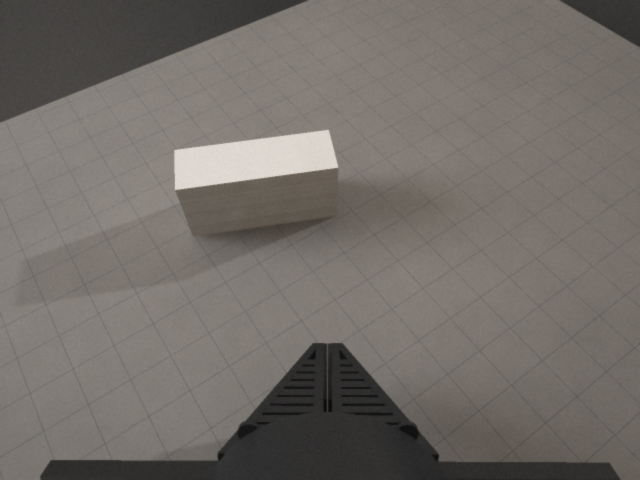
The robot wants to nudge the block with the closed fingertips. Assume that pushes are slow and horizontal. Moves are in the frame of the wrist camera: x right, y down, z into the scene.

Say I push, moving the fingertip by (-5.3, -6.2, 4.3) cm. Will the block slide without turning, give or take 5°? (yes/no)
no

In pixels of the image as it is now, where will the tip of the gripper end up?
(200, 191)

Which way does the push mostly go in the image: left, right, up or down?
up

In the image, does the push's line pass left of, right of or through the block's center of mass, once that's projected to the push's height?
Left of it
